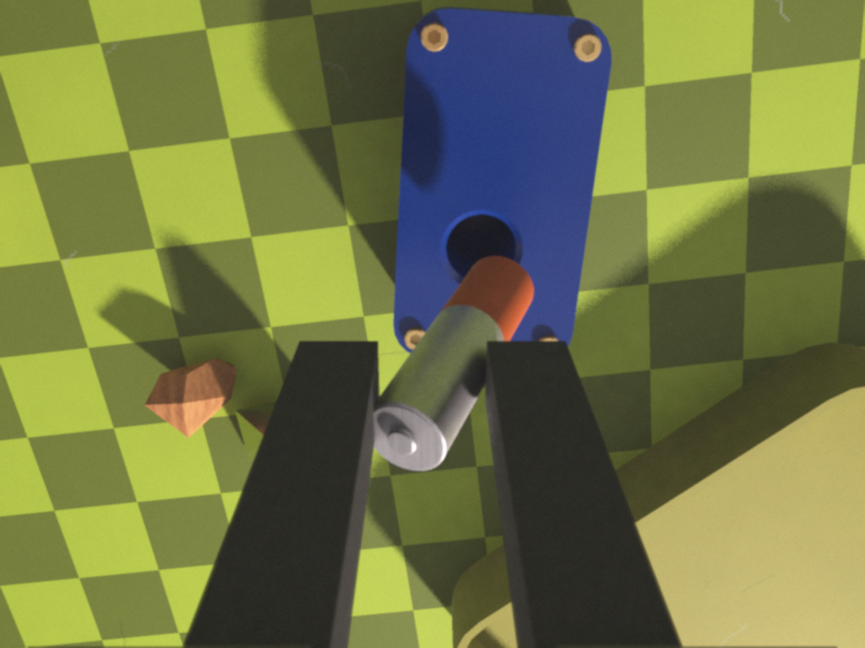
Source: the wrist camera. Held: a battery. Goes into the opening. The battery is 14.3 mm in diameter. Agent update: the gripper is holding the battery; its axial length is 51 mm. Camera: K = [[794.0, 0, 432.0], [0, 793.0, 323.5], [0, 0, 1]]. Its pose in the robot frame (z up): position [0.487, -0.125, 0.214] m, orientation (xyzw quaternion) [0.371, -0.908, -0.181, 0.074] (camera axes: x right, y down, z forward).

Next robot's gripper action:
Swing the battery's tail end 25° right and 7° closer to the camera, pivoting on its tip. Move the battery 3 mm left and 4 mm closer to the camera. Then push it straight in.
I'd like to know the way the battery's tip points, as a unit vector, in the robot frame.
[-0.13, -0.41, -0.90]
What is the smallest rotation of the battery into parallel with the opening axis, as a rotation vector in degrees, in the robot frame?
[24, -8, 0]
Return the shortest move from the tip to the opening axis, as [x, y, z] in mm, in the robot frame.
[4.6, 0.1, 0.0]
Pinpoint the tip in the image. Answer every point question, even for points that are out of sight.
[501, 285]
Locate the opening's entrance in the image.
[481, 250]
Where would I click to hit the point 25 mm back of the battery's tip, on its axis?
[458, 352]
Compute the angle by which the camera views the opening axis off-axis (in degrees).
18
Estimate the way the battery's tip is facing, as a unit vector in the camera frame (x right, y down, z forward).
[0.38, -0.53, 0.76]
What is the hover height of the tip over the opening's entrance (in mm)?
14
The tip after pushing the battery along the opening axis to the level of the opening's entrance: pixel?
[496, 263]
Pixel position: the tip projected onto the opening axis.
[485, 271]
